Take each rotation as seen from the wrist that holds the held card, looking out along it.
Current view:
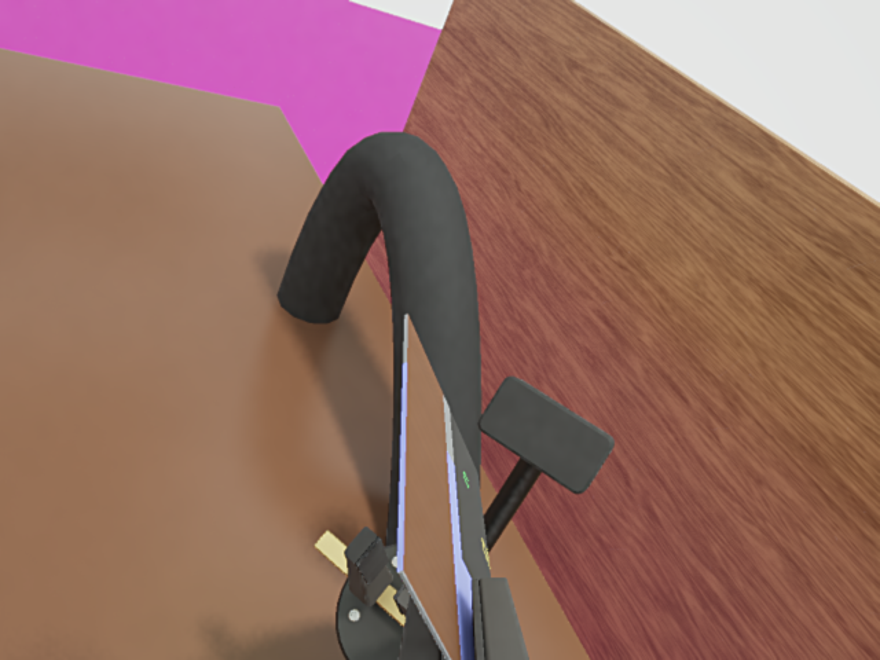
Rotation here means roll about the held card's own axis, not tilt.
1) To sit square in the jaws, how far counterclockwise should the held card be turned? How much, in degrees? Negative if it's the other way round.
-18
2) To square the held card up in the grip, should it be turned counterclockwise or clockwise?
Clockwise
